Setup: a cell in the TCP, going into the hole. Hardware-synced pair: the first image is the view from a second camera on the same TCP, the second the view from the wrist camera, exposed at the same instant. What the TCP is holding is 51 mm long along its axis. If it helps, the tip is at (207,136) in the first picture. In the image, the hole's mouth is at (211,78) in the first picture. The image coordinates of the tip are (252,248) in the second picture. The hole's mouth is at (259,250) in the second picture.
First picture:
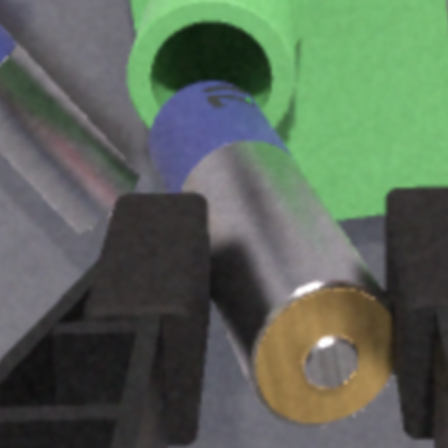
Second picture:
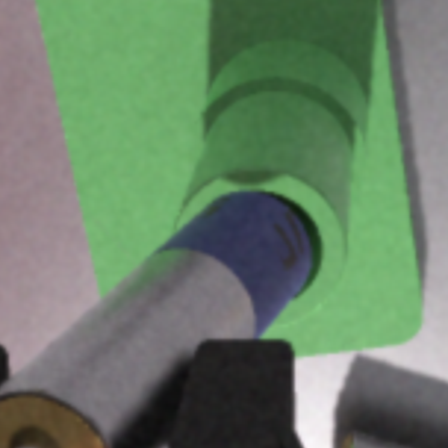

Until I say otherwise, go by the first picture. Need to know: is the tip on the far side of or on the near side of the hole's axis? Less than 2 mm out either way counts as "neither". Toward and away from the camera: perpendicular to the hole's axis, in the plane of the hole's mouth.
Far side
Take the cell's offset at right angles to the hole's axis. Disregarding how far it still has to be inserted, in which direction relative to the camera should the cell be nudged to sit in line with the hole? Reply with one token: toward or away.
toward
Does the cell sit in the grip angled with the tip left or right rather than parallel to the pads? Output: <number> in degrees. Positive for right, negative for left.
-15.3
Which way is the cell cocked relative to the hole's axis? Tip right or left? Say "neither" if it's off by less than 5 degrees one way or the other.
Left
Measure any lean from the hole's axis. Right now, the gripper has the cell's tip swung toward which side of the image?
Left
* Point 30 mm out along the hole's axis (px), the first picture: (196,177)
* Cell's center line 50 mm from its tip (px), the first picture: (328,357)
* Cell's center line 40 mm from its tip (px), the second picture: (94,412)
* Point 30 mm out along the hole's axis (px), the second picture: (234,365)
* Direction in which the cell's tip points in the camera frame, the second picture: [0.25, -0.29, 0.92]
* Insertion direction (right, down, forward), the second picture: [-0.01, -0.31, 0.95]
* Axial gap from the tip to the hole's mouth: 9.1 mm
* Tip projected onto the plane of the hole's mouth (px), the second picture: (259,219)
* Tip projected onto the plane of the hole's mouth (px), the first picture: (211,108)
